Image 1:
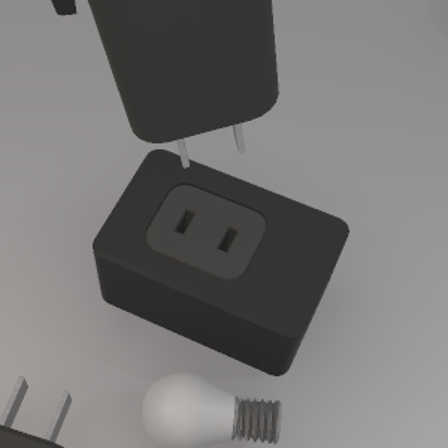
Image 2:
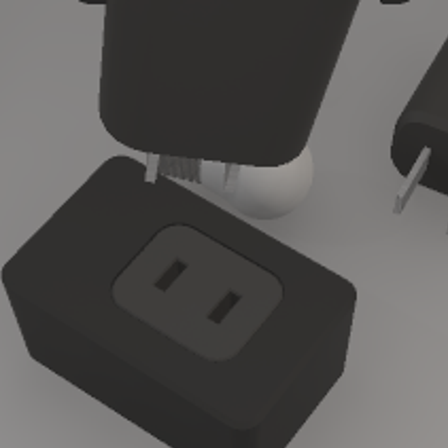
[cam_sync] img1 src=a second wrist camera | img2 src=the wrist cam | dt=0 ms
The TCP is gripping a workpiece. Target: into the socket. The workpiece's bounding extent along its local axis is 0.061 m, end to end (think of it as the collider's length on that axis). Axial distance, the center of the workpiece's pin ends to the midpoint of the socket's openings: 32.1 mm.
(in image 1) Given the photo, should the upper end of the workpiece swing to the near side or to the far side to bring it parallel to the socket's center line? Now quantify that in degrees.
2 degrees to the near side
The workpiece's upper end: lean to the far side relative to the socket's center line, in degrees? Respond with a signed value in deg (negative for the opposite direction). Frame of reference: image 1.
+2
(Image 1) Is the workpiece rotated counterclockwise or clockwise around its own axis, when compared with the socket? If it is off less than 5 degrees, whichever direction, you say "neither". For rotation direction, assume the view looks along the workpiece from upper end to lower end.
counterclockwise
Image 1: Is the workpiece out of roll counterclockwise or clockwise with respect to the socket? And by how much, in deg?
35 degrees counterclockwise
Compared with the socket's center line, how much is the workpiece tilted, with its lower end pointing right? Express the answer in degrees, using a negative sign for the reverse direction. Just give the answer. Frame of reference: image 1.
+11
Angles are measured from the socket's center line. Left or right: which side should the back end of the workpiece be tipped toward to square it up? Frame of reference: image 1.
Right
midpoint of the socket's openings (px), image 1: (206, 230)
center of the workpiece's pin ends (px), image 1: (212, 151)
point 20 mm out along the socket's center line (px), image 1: (210, 183)
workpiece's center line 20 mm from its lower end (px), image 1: (198, 82)
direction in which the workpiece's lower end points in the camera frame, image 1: [0.19, 0.43, 0.88]
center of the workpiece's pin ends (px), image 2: (189, 171)
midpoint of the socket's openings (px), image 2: (197, 290)
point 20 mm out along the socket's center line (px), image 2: (192, 221)
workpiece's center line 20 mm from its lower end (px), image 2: (208, 84)
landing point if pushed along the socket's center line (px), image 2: (198, 289)
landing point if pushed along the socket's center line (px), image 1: (205, 230)
